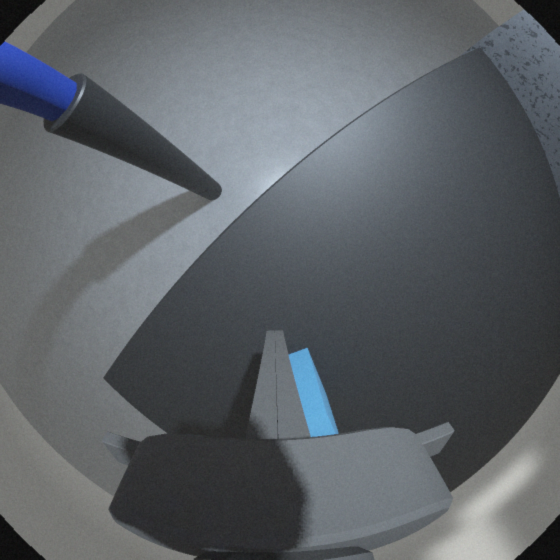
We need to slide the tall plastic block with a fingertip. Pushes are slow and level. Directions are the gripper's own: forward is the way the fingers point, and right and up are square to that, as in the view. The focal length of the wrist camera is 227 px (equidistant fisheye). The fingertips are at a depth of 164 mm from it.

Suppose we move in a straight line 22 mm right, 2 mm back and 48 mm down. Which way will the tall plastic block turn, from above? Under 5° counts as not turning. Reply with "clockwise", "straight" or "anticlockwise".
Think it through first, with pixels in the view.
The push goes from [274, 332] to [302, 383].
In the view, it goes mostly down.
The center of mass is at [314, 404].
The push's line passes through the center of mass.
Pushing down, through the center of mass, slides it with almost no turn.
Answer: straight

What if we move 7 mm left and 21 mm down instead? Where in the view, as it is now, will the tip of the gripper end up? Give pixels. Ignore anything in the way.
[266, 356]

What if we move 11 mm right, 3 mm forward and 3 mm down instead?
[290, 333]

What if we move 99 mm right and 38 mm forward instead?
[378, 308]
